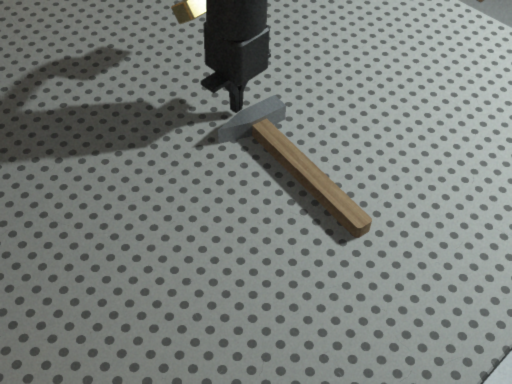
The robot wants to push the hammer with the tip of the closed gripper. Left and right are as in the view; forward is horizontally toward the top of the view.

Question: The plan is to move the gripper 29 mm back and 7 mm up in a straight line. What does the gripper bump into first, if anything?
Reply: The hammer
